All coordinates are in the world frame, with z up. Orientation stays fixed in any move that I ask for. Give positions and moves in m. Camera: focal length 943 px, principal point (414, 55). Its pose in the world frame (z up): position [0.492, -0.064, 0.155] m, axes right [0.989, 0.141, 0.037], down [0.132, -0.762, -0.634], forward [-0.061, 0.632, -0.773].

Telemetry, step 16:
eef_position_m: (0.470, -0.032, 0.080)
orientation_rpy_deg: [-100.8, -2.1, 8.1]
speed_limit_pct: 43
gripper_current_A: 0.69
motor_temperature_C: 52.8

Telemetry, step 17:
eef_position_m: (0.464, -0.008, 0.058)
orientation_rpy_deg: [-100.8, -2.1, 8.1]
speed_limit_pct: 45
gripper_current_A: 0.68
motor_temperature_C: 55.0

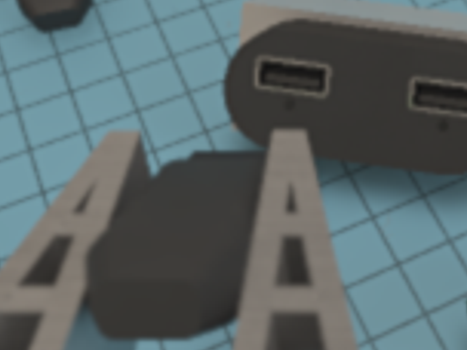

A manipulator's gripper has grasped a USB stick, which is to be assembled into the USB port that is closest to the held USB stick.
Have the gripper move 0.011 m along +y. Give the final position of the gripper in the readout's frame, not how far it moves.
(0.464, 0.003, 0.058)

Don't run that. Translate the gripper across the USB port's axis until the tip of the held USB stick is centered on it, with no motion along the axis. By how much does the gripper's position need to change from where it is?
(-0.002, 0.002, 0.003)
